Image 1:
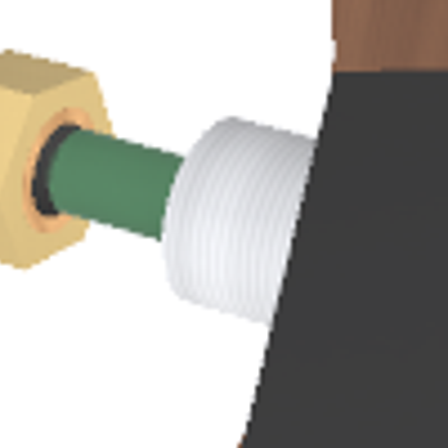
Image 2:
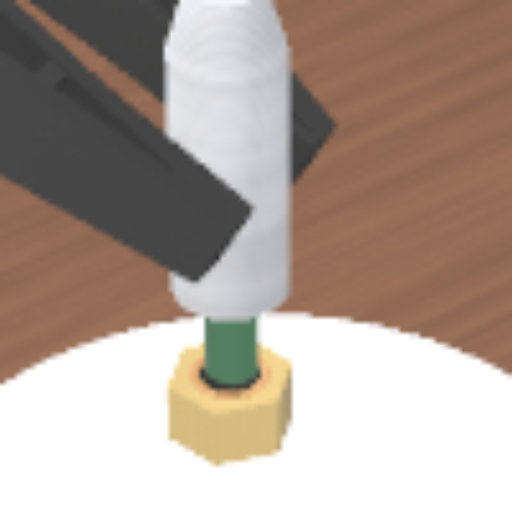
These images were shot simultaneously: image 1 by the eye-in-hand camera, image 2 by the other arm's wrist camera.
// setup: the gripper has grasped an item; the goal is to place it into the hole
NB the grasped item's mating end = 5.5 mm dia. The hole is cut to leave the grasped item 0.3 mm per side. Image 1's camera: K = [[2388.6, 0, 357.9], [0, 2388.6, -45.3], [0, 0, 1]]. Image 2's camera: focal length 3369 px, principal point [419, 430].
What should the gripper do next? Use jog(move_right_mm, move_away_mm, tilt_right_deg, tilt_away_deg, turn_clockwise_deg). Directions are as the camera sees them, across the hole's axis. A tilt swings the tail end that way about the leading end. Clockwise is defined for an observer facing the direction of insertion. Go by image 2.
jog(-0.3, 0.1, 0, 0, 0)
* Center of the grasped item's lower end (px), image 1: [64, 168]
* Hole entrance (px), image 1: [59, 170]
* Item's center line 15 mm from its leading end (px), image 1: [269, 225]
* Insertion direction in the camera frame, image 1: [-0.88, -0.19, 0.43]
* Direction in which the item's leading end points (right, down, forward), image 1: [-0.88, -0.19, 0.44]
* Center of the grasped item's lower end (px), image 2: [232, 373]
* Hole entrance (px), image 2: [230, 374]
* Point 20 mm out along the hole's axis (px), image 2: [227, 212]
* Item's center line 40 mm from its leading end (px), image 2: [226, 36]
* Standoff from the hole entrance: 0 mm
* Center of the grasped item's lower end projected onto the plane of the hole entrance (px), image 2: [232, 374]
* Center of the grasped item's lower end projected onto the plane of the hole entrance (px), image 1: [62, 167]
